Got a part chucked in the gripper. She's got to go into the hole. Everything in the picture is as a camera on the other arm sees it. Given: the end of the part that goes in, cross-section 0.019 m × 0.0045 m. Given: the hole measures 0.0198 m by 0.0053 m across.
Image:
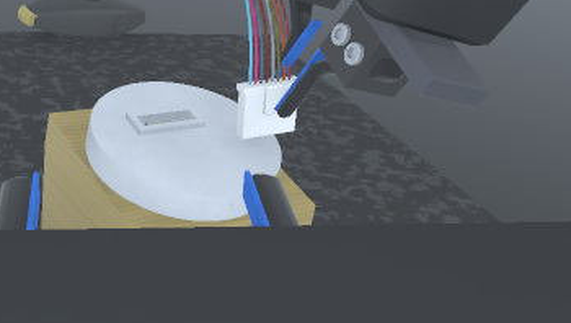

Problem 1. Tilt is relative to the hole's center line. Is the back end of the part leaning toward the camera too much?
No
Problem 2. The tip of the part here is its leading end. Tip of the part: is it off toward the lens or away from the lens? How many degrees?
Toward the lens, 7°
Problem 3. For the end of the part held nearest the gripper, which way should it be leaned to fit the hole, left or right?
right
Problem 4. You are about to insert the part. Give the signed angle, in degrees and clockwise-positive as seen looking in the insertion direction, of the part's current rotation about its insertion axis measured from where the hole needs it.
+7°
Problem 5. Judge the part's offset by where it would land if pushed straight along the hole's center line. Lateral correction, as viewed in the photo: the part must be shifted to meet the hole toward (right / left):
Left
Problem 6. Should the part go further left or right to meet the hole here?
left
